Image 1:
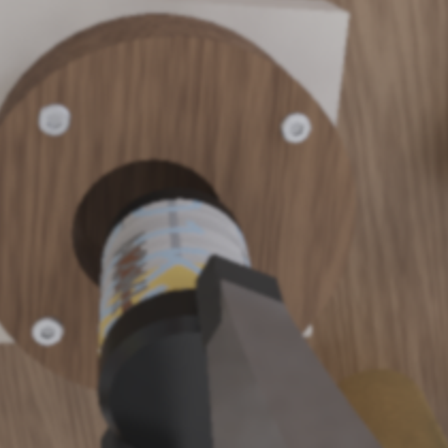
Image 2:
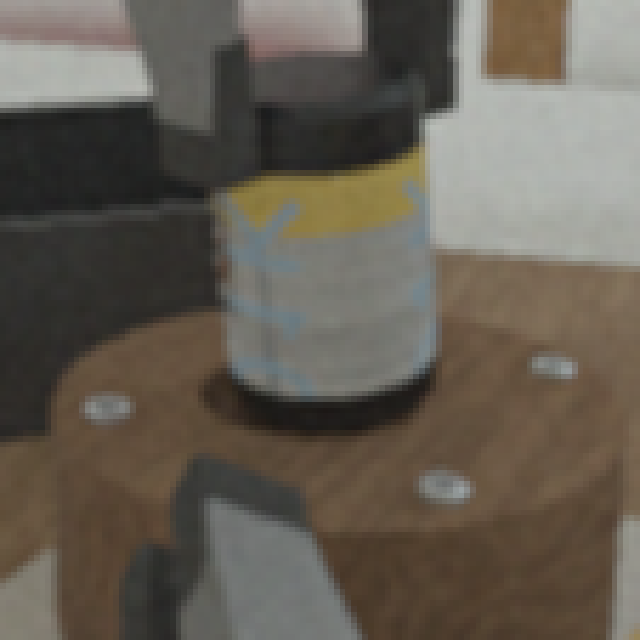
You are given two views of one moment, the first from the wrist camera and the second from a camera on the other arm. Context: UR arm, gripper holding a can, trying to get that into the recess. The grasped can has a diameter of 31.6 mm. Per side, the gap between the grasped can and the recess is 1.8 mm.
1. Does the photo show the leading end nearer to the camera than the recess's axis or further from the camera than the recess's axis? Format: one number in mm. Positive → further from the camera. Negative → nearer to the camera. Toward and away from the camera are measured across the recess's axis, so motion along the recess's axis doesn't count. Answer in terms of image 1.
4
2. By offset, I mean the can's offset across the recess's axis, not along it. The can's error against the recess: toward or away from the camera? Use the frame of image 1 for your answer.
Away
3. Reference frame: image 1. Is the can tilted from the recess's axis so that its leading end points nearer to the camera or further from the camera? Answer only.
Nearer
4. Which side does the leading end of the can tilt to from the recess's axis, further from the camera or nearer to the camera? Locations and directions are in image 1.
Nearer
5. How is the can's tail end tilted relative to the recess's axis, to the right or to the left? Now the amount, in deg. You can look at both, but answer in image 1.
Left, 5°
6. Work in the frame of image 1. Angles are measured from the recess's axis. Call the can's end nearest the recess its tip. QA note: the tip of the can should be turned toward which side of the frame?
Left
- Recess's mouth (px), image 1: (150, 232)
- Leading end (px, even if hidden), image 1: (173, 245)
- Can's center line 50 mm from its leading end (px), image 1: (188, 395)
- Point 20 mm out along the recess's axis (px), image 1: (158, 270)
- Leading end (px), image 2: (336, 390)
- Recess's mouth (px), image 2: (311, 392)
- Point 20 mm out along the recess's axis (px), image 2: (315, 270)
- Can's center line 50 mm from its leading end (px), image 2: (312, 78)
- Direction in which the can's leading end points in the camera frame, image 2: [0.07, 0.95, 0.31]
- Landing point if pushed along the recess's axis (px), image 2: (335, 403)
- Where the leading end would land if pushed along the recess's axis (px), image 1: (172, 241)
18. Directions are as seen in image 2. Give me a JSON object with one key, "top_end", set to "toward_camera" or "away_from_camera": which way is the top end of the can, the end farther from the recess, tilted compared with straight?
{"top_end": "toward_camera"}
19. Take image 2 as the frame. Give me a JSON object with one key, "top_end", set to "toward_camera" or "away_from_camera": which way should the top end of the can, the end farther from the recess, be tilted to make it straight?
{"top_end": "away_from_camera"}
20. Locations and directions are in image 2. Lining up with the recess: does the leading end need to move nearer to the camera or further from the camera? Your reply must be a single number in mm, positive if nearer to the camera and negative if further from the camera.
-4
